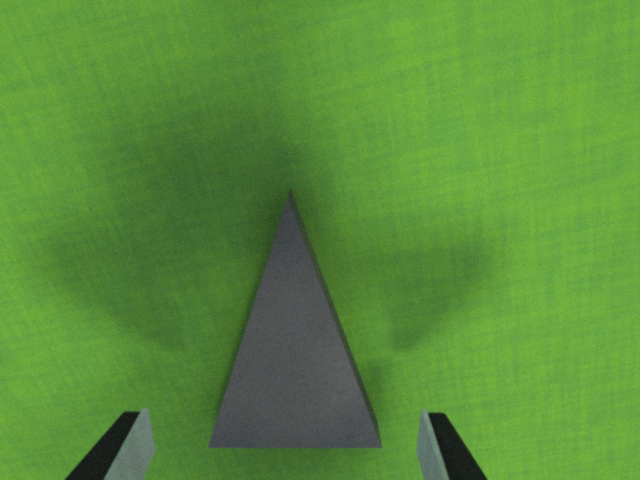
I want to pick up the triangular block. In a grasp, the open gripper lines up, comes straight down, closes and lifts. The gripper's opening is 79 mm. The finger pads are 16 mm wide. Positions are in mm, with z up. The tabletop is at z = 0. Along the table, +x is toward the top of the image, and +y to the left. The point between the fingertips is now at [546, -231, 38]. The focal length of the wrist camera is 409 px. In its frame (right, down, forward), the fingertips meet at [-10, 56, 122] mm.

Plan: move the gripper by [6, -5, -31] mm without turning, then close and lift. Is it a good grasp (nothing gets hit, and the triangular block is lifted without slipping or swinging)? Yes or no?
Yes

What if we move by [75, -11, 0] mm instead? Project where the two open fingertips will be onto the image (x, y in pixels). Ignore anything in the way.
[152, 179] and [494, 180]
